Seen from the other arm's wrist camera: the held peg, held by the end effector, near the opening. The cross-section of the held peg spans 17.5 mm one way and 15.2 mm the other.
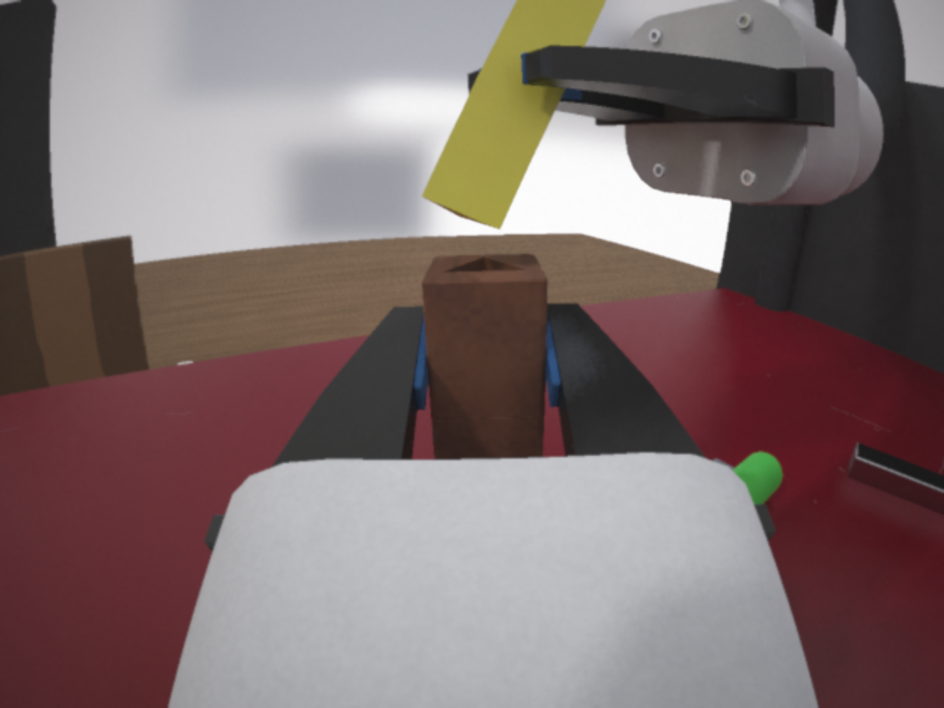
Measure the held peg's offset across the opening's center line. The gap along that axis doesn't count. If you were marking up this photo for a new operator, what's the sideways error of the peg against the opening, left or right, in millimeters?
Left, 4.8 mm
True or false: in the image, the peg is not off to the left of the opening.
False
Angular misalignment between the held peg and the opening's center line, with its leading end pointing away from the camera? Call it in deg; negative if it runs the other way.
-11
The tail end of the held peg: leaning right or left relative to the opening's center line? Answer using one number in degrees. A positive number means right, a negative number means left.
+26
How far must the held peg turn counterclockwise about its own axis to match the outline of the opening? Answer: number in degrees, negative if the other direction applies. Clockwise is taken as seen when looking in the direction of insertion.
-2
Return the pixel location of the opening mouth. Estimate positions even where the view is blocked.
(484, 265)
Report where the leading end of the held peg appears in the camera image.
(460, 214)
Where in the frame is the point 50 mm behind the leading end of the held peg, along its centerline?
(551, 21)
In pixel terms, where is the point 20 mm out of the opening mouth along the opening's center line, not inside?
(481, 174)
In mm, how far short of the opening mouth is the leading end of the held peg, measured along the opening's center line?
11.6 mm
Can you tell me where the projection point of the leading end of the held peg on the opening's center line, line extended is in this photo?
(482, 213)
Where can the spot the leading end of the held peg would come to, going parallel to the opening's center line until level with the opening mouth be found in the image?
(462, 267)
